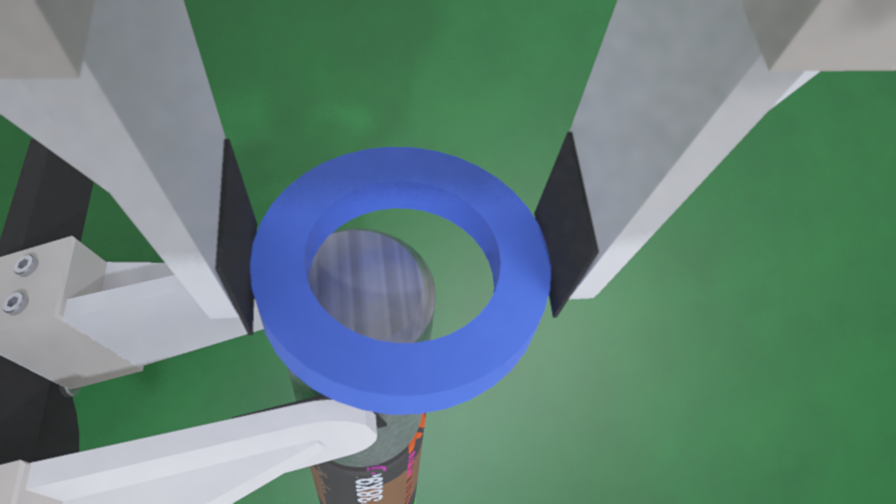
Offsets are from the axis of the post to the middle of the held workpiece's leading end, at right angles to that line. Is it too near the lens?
Yes
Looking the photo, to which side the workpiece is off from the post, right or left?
Right
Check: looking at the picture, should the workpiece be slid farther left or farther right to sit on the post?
Farther left
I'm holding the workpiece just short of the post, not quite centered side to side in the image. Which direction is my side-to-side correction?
Leftward.
